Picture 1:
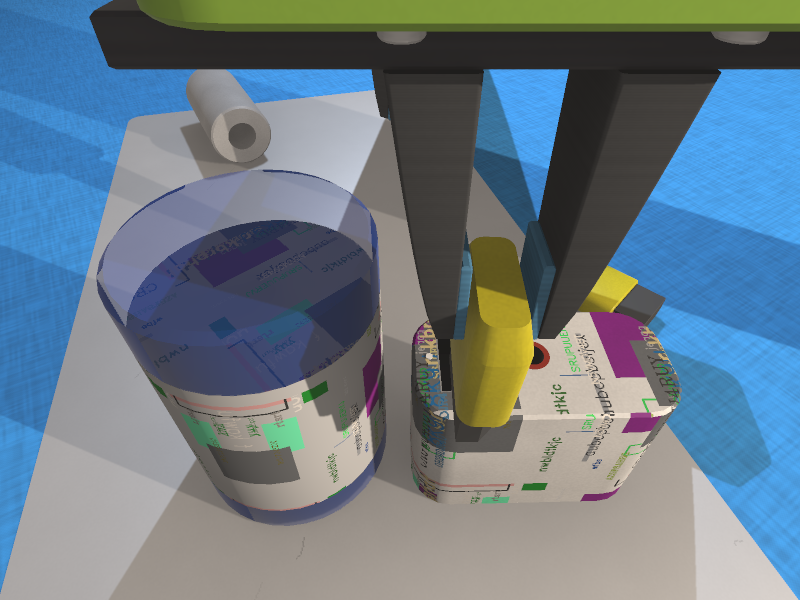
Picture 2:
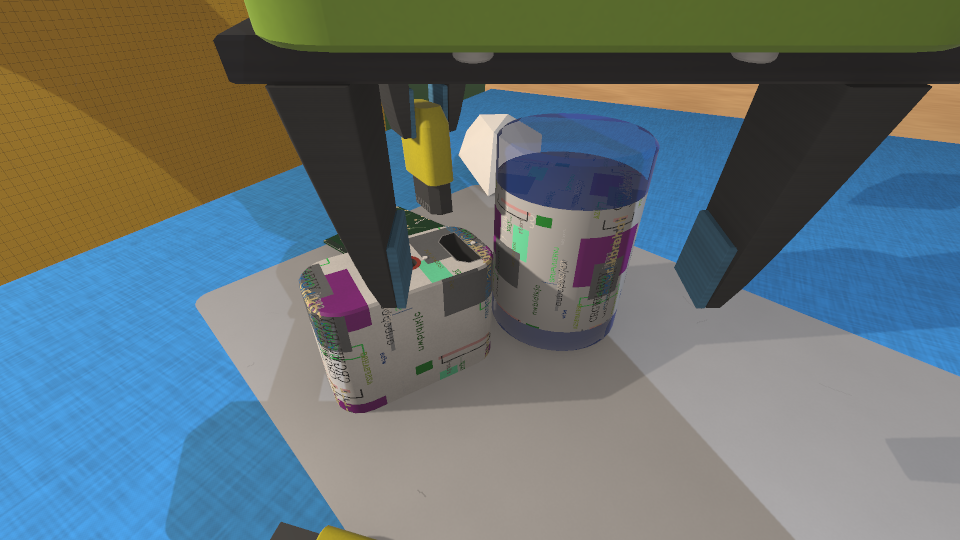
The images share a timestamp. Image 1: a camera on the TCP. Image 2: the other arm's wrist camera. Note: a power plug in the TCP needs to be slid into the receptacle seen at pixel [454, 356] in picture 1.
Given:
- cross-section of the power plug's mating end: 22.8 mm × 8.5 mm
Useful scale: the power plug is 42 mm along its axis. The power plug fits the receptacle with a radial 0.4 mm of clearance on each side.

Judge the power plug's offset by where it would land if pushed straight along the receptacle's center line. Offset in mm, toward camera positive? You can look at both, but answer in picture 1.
20.3 mm
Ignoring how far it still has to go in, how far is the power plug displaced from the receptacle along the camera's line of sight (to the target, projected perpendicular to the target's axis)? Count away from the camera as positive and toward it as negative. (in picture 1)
-20.3 mm
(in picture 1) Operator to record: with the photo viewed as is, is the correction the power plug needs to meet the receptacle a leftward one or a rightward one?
Leftward
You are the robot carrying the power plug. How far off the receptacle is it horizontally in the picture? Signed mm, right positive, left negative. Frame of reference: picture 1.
+5.3 mm
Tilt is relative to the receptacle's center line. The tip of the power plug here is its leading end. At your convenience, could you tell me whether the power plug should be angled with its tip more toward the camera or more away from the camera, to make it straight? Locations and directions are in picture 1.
Toward
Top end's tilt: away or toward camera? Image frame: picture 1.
toward
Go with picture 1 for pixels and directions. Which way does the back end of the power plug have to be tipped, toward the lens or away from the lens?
Away from the lens
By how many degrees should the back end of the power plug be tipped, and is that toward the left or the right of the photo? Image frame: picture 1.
2°, toward the left.
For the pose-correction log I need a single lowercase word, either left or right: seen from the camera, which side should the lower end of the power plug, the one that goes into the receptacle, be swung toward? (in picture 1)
right
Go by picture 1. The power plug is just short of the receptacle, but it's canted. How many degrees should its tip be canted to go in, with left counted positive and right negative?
-2°
